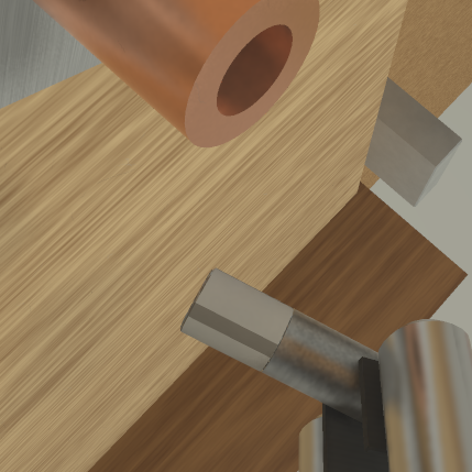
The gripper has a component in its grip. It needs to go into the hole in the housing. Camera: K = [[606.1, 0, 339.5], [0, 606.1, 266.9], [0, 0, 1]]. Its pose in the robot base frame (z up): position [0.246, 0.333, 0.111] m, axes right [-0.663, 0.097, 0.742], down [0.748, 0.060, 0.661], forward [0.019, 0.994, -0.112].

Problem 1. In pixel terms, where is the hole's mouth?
(255, 72)
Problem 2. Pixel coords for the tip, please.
(196, 298)
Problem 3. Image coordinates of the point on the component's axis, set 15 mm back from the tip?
(287, 344)
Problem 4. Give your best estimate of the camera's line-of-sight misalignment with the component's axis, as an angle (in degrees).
88
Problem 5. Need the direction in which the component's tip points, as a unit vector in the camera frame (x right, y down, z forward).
[-0.87, -0.47, -0.14]
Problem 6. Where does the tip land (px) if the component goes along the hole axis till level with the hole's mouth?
(156, 261)
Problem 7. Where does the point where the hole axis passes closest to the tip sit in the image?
(306, 115)
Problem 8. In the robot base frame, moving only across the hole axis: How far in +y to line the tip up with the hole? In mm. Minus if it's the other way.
-17.4
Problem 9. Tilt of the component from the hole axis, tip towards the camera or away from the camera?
Towards
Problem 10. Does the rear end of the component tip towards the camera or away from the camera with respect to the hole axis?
Away
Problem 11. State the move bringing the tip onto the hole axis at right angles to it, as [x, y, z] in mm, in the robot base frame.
[-28.2, -17.4, 0.0]
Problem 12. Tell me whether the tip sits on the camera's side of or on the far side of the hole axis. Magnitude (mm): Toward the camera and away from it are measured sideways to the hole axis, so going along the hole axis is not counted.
19.1 mm to the far side
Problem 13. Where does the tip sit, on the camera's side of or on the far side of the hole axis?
Far side
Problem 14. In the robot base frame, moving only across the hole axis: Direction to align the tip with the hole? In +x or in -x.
-x
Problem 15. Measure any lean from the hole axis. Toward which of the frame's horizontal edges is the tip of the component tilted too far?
Toward the bottom edge
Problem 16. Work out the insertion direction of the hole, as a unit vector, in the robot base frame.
[0.00, 0.00, -1.00]
